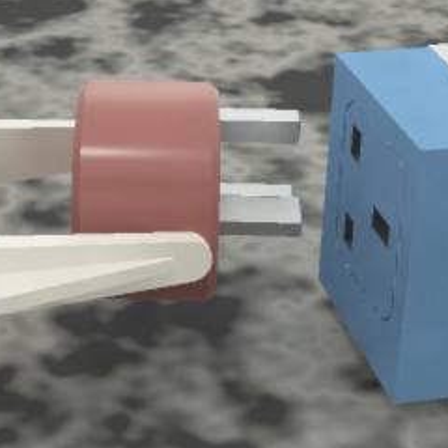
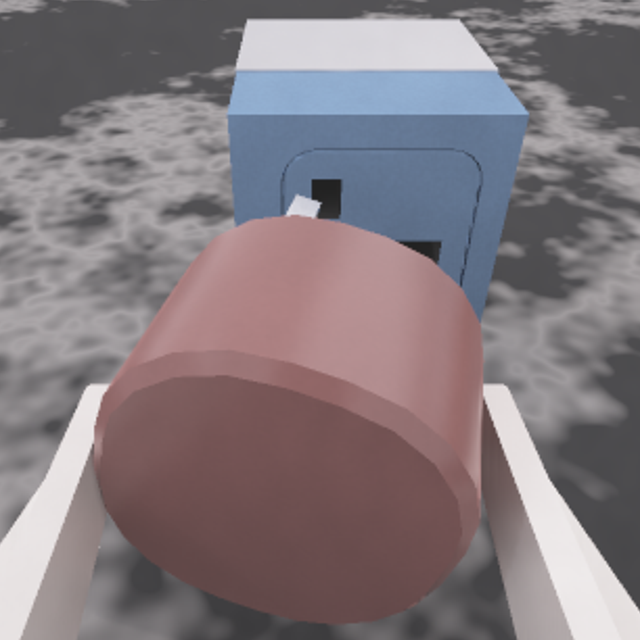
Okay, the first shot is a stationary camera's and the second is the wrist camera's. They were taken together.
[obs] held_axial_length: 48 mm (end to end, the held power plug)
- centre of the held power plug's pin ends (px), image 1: (298, 193)
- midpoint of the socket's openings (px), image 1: (367, 209)
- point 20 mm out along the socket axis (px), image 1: (279, 217)
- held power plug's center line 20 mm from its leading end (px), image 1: (207, 191)
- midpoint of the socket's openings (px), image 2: (375, 253)
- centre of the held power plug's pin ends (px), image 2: (343, 287)
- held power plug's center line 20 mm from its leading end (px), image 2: (319, 362)
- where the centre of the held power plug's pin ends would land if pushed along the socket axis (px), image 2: (339, 246)
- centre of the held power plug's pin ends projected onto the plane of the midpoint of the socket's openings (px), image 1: (357, 188)
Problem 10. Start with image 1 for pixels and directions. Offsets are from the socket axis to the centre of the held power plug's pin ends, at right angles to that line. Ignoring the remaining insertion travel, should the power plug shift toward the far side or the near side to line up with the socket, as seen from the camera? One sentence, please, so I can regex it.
It should shift toward the near side.
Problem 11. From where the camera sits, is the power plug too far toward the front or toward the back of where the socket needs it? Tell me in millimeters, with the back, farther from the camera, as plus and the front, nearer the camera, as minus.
+5 mm
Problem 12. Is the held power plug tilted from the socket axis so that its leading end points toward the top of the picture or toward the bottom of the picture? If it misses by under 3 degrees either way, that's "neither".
down
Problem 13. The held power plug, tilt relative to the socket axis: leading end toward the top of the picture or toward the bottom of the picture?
down
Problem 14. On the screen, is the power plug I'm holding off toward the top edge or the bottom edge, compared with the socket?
top
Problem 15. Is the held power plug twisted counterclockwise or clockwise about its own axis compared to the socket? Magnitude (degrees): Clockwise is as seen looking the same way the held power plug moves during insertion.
13 degrees clockwise
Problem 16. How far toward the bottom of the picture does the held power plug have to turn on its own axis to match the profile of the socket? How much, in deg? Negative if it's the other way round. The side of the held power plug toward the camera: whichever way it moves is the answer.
-13
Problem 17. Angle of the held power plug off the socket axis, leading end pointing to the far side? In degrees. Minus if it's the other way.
-12
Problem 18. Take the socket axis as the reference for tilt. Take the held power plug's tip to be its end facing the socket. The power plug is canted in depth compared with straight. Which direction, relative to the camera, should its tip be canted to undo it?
Away from the camera
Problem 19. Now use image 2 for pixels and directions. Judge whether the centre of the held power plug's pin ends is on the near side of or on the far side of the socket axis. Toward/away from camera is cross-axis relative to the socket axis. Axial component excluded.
near side
